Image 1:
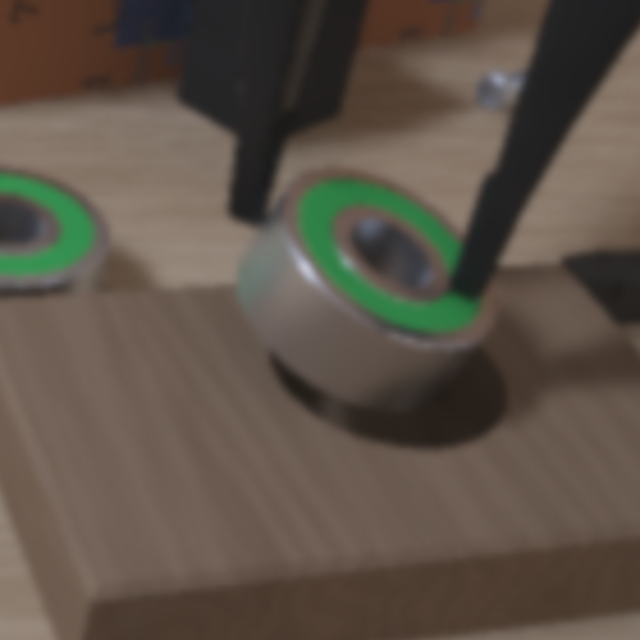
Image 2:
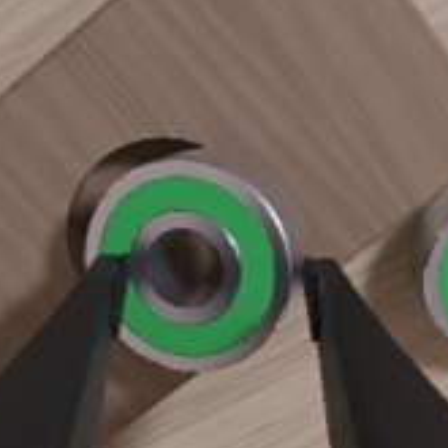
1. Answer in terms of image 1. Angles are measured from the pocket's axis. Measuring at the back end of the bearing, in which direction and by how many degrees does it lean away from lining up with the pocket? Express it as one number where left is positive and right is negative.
-17°
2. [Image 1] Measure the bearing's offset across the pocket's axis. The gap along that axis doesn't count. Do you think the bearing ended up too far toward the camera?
No
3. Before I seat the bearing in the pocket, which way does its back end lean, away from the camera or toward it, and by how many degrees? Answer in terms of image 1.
Toward the camera, by 3 degrees.
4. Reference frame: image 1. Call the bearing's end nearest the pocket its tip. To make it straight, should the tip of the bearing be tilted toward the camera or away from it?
The tip should be tilted 3° toward the camera.
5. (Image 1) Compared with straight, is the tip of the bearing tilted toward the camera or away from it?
The tip is tilted 3° away from the camera.
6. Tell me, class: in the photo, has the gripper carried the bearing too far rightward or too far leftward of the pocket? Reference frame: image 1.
It has carried it too far leftward.
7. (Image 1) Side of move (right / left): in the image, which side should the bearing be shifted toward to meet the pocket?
Right
